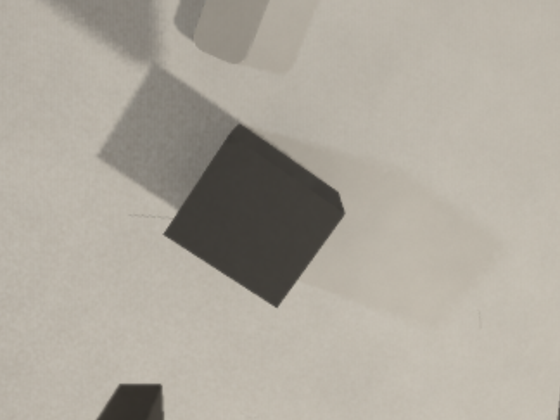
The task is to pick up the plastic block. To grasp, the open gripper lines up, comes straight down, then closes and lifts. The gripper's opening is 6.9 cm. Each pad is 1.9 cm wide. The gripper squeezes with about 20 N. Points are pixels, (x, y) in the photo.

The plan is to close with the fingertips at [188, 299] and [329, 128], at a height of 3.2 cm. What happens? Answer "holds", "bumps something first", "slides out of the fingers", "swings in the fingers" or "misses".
holds
